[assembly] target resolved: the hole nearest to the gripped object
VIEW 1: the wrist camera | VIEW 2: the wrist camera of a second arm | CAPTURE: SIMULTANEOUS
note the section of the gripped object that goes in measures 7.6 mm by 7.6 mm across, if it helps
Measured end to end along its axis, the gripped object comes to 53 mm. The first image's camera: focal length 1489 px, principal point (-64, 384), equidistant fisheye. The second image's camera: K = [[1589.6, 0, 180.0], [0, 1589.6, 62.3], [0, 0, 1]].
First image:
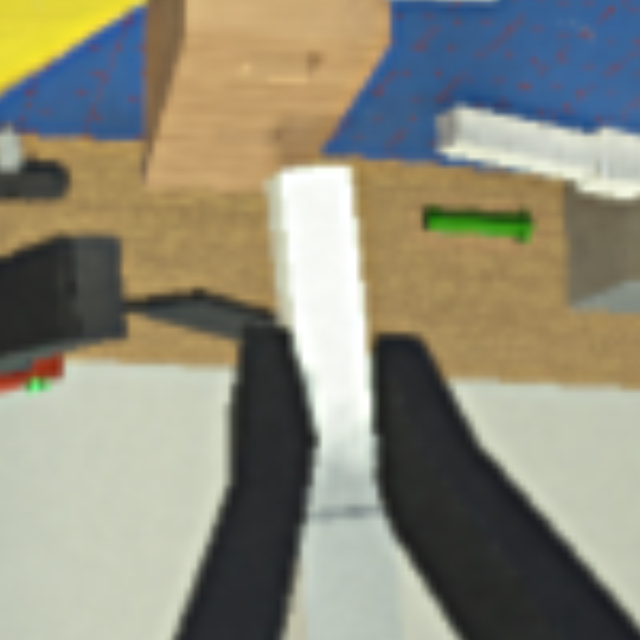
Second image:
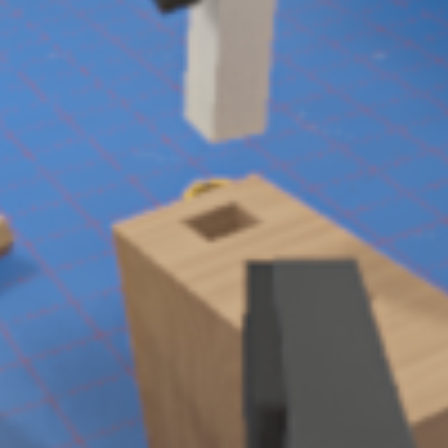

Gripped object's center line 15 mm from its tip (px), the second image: (231, 17)
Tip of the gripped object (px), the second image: (224, 126)
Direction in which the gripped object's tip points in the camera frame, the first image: [-0.09, -1.00, 0.00]

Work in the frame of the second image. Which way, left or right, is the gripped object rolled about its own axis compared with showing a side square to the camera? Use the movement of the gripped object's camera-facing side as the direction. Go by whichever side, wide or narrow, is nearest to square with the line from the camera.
Right
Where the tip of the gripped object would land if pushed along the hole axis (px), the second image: (236, 214)

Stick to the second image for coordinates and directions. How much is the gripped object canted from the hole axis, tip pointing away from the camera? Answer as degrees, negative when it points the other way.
5
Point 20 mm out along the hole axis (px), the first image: (283, 239)

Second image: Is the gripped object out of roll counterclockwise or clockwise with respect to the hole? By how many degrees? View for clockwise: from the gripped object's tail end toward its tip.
Unclear from this view: probably between 33° clockwise and 2° counterclockwise. I'd look again from closer, or from another side.

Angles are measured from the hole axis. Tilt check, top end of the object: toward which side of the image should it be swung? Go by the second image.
Left

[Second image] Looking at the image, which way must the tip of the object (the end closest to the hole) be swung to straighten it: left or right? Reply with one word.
right
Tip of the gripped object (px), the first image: (306, 172)
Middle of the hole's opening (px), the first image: (281, 66)
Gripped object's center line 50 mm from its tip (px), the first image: (342, 627)
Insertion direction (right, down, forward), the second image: [0.13, 0.93, 0.35]
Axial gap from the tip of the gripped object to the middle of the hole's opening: 12.5 mm
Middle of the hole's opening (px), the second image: (222, 221)
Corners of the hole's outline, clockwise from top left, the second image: (181, 220), (233, 201), (264, 222), (210, 242)
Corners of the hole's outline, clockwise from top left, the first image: (251, 51), (322, 55), (309, 80), (241, 76)
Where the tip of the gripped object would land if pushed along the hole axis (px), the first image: (303, 65)
